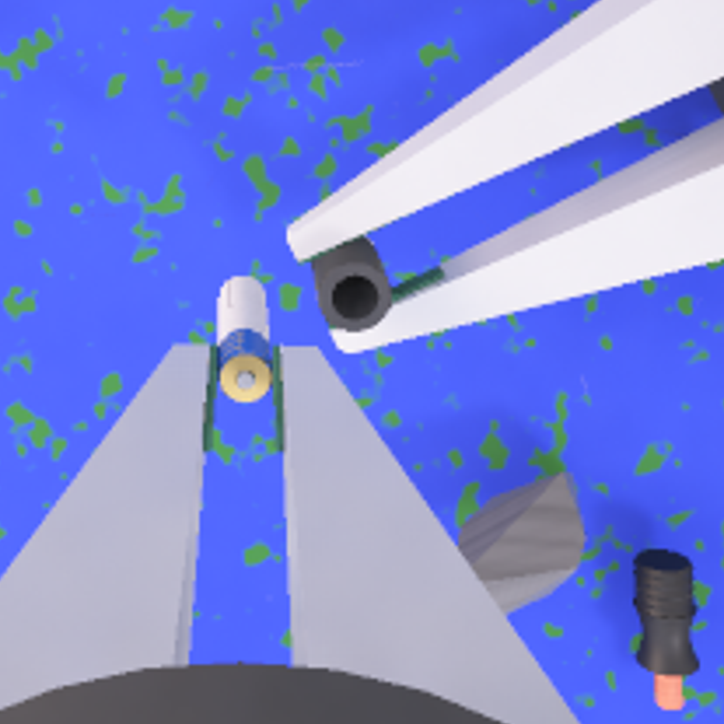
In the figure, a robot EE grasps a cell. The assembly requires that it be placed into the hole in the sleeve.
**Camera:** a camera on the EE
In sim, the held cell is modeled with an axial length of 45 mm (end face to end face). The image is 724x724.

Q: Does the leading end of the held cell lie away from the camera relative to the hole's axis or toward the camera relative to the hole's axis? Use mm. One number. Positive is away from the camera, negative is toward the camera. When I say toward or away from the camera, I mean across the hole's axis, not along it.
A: -4
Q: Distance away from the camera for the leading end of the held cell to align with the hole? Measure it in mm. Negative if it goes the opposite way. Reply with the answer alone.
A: 4
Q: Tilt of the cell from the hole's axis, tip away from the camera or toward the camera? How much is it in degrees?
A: 1.1 degrees away
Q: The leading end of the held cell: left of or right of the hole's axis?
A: Left
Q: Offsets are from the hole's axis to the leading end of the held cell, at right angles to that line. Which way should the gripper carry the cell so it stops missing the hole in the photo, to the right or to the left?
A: It should carry it to the right.
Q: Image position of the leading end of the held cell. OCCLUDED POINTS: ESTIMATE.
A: x=242, y=297
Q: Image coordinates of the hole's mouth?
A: x=355, y=297
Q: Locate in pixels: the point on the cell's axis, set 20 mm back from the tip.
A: x=243, y=330
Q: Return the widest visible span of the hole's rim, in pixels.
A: 48
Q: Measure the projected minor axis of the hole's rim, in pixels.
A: 44
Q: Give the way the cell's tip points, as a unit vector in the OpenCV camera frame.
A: [-0.04, -0.21, 0.98]
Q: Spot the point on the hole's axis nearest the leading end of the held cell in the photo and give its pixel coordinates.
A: x=355, y=299
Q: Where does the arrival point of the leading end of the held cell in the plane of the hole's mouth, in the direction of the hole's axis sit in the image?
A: x=242, y=295
